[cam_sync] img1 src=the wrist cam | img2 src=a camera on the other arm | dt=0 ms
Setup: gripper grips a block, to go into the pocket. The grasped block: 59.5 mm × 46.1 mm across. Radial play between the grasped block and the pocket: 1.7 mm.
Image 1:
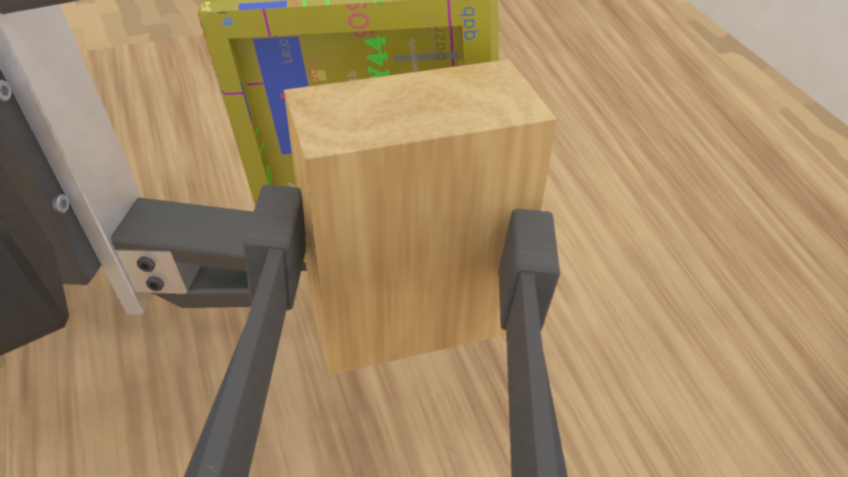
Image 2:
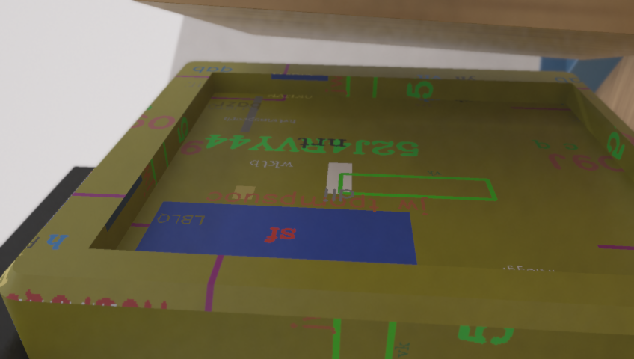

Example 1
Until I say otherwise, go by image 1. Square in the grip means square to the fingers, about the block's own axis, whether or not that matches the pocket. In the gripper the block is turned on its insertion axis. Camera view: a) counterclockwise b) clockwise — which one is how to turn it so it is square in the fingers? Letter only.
b
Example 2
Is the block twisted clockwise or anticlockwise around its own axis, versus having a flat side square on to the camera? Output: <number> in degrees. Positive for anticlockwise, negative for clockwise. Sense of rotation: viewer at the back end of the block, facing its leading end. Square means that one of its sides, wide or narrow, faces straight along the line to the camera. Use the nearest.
-18.7
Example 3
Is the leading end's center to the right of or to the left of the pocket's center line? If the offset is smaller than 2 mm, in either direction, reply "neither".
Right
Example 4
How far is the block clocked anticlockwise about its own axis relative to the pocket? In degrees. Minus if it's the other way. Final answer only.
-5.6
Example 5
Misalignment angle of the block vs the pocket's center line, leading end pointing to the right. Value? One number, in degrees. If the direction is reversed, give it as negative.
-19.8
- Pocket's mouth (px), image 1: (363, 157)
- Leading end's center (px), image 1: (400, 191)
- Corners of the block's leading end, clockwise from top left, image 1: (283, 89), (509, 59), (486, 266), (310, 302)
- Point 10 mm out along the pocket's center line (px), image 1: (358, 182)
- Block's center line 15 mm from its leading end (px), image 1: (420, 234)
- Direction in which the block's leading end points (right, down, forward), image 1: [-0.29, -0.65, 0.70]
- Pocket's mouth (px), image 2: (398, 142)
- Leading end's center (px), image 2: (416, 37)
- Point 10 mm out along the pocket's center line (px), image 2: (405, 70)
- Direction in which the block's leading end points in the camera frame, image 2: [-0.08, 0.97, 0.22]
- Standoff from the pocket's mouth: 11.4 mm
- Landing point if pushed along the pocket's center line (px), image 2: (407, 113)
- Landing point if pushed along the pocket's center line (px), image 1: (404, 162)
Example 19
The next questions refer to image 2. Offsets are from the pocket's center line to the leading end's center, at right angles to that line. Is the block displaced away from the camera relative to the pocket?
Yes
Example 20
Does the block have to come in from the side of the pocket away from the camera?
Yes
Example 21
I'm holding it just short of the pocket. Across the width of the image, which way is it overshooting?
To the right.
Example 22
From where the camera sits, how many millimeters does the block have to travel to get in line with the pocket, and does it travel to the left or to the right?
0.9 mm, to the left
